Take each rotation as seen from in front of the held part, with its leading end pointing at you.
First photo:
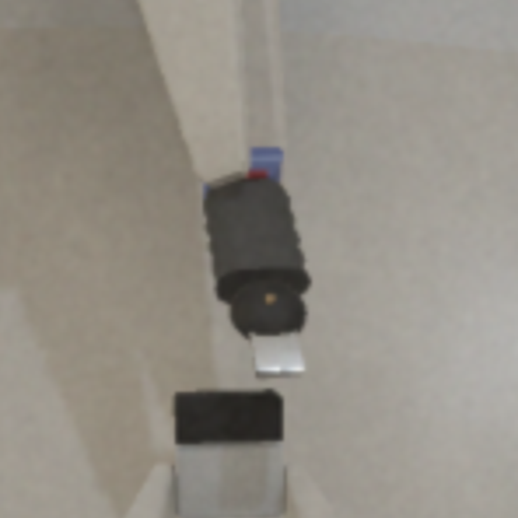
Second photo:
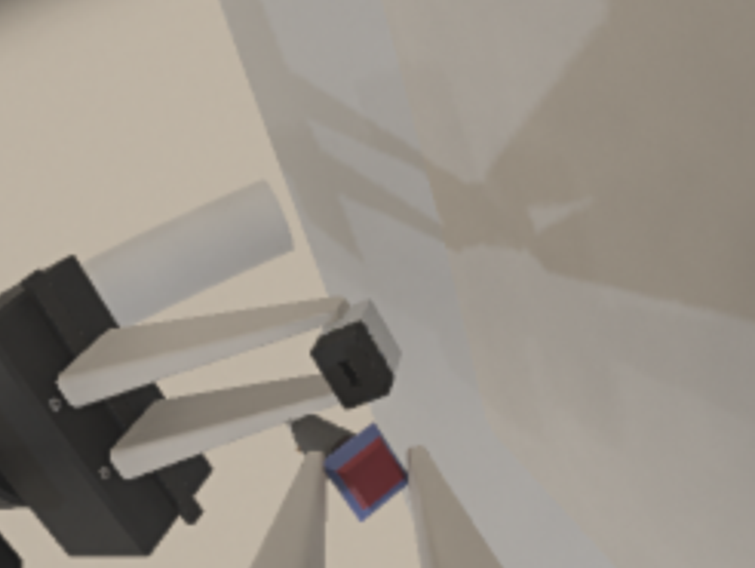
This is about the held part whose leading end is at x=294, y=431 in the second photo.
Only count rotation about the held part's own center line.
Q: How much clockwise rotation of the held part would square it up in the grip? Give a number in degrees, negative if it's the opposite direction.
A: -30.3
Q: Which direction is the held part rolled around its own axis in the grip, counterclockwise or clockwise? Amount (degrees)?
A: Clockwise, 30.3°
